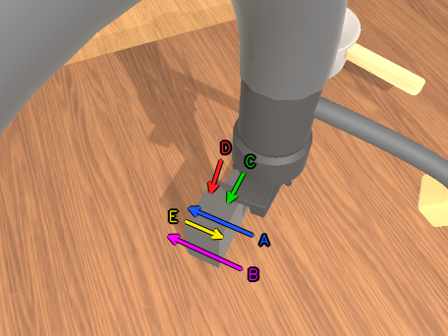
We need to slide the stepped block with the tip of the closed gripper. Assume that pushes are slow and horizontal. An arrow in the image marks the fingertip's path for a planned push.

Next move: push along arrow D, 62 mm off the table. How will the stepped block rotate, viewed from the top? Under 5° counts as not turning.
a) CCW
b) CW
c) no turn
a
